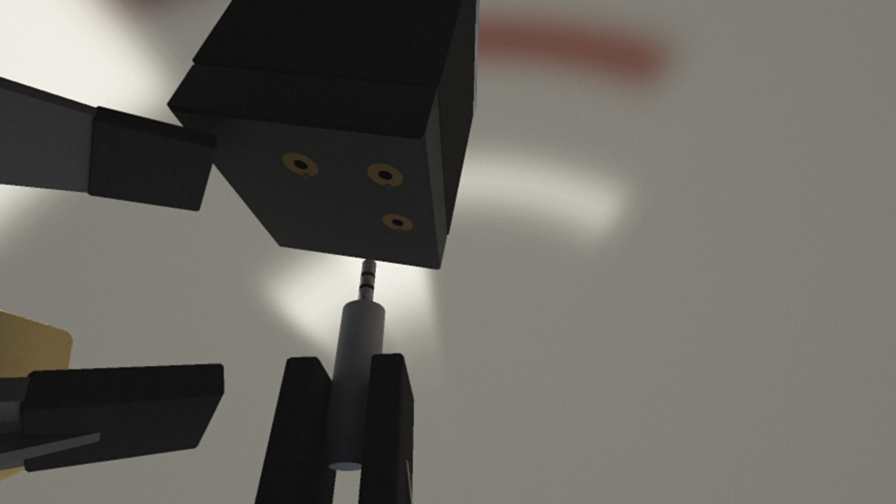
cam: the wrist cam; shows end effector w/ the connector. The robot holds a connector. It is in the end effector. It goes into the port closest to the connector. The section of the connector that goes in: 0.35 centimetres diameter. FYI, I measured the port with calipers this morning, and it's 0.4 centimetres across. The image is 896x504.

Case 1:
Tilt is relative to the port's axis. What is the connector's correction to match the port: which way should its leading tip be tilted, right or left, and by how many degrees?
Right, 8 degrees

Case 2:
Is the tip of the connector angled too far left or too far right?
Too far left

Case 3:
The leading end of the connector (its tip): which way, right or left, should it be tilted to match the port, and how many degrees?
Right, 8°

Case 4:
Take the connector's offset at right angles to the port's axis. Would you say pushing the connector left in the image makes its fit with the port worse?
No

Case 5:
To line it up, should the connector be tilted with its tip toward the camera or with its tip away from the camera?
Tilt it 15° with its tip toward the camera.

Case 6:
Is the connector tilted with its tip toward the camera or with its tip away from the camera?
It's tilted 15° with its tip away from the camera.
